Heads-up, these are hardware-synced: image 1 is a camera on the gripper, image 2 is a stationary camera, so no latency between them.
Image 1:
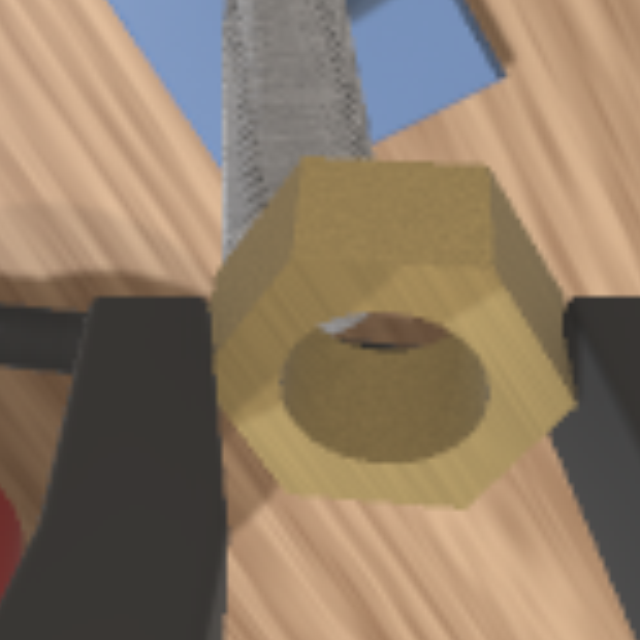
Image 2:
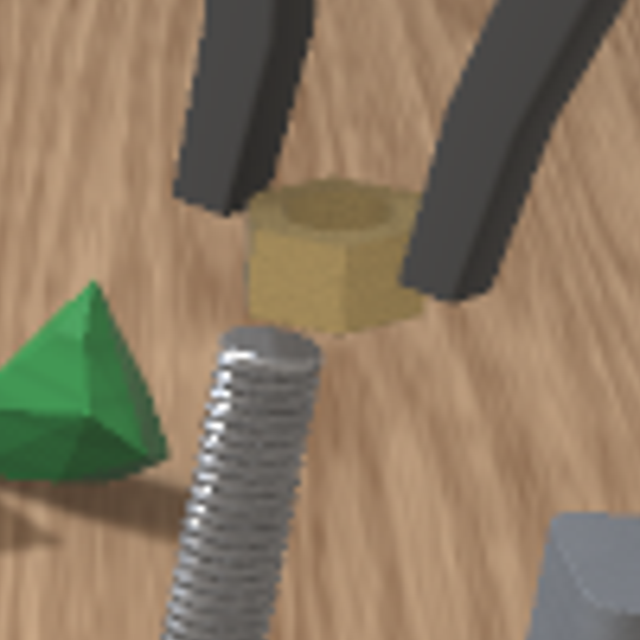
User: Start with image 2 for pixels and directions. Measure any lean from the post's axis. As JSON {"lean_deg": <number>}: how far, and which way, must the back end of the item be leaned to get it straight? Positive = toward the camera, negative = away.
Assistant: {"lean_deg": -3.3}

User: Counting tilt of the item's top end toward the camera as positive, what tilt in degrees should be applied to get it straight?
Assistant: -3.3°

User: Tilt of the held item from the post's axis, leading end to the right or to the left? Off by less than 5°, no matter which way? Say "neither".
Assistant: Right

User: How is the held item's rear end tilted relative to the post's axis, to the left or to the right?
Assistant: Left
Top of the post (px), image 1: [307, 273]
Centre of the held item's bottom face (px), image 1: [386, 280]
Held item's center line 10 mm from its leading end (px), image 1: [383, 388]
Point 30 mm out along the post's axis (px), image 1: [334, 593]
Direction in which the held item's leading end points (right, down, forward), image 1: [0.16, -0.59, 0.79]
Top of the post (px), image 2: [272, 343]
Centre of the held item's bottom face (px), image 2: [334, 299]
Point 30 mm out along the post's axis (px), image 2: [324, 82]
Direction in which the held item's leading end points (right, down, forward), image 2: [-0.07, 0.98, 0.17]
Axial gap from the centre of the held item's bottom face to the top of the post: 5.8 mm
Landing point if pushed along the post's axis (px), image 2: [324, 348]
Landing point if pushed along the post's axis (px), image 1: [378, 233]
